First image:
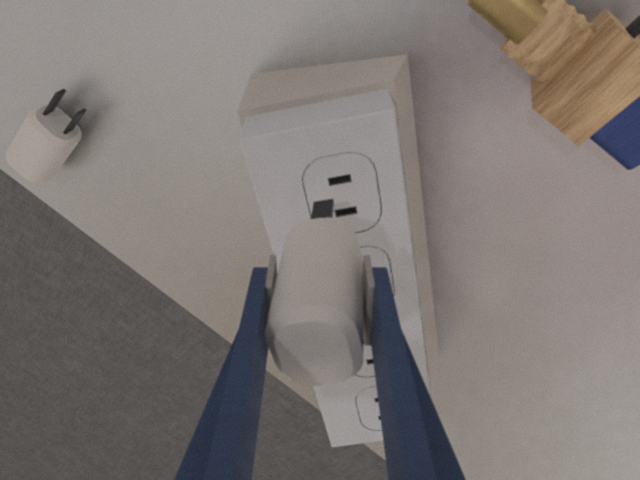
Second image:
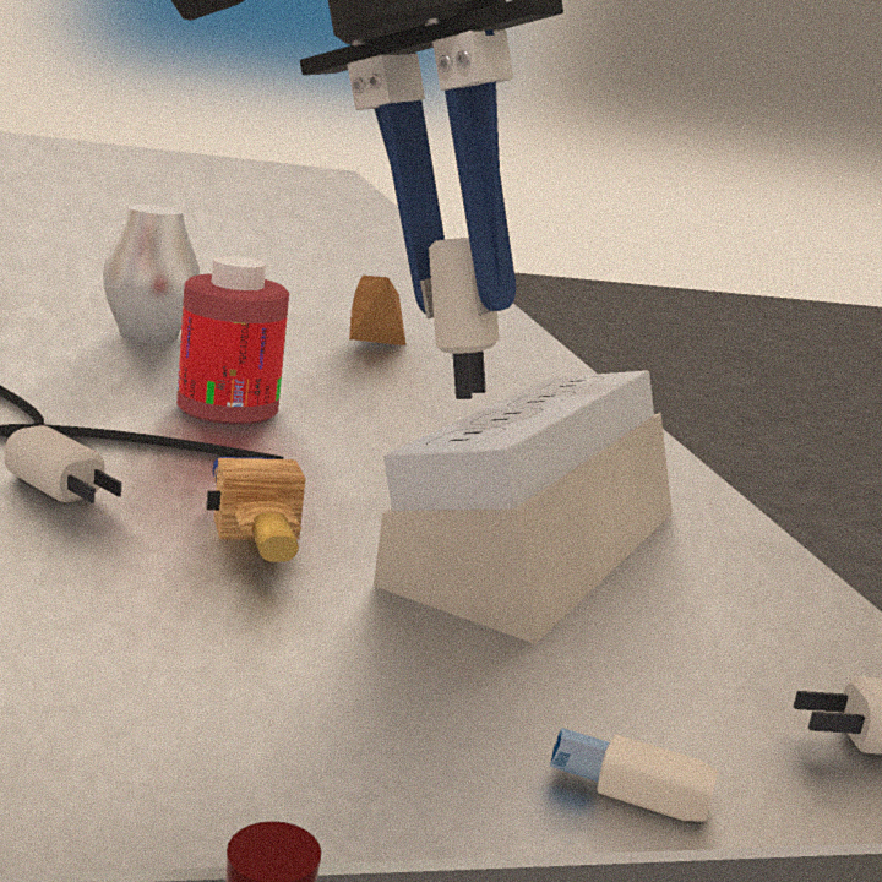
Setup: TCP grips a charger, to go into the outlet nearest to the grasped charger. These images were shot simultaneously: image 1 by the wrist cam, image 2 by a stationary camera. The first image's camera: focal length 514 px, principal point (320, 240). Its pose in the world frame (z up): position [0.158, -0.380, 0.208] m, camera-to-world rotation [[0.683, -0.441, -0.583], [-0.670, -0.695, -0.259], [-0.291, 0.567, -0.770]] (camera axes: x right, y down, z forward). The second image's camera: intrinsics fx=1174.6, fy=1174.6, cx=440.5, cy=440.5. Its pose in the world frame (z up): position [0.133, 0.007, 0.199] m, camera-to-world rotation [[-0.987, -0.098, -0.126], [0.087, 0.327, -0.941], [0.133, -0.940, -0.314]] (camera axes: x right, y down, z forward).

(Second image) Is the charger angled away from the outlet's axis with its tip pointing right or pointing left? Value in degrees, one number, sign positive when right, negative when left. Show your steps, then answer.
Tip at (471, 396)
50 mm back along its center line: (462, 264)
If it were straight, that would be at (452, 264)
The difference has a component of 10.0 px right
At about 2.68 px/mm, that's 10.0 / 2.68 = 3.7 mm
Its rear end leans asin(3.7 / 50) = 4° that way, so its tip points left
Final answer: -4
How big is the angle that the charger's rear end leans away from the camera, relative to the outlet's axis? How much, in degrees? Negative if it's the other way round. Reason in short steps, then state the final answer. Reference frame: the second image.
If it were straight, the charger would be seen about 82° from end-on
It's seen about 80° from end-on
Its rear end leans 82 - 80 = 2° towards the camera, so its tip points away from the camera
Final answer: -2
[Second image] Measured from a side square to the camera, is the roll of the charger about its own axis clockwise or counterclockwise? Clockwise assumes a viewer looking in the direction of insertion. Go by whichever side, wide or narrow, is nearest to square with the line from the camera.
clockwise
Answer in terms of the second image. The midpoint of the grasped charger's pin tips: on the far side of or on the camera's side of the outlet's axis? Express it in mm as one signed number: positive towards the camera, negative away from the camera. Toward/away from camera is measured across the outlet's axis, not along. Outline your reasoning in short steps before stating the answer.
The second image: tip at (471, 396), outlet at (466, 436)
The first image: tip at (328, 218), outlet at (342, 196)
Let g be the gap along the axis, d the offset away from the second image's camera, and s the offset to the right in the second image
s ≈ 4.0 mm
In the second image it looks 15.0 mm out along the axis: 0.98 g + 0.17 d = 15.0
In the first image it looks 6.6 mm out along the axis: 0.47 g + 0.75 d + 0.47 s = 6.6
Solving: g = 15.9 mm, d = -3.7 mm
Final answer: 3.7
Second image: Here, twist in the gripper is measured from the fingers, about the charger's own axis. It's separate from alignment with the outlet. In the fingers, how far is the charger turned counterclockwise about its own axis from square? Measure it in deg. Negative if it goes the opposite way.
13
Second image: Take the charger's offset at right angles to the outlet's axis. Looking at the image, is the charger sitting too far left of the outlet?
No
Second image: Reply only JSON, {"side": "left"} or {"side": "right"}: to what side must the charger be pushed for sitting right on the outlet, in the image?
{"side": "left"}
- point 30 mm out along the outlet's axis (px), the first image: (347, 243)
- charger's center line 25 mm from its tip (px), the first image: (323, 264)
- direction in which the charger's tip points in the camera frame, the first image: [0.07, -0.56, 0.83]
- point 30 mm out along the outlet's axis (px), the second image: (455, 360)
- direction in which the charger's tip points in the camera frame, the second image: [0.07, 0.98, 0.21]
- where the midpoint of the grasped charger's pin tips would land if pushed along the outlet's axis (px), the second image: (476, 436)
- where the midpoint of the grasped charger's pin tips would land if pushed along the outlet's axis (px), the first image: (327, 195)
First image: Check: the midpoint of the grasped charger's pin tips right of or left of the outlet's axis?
left
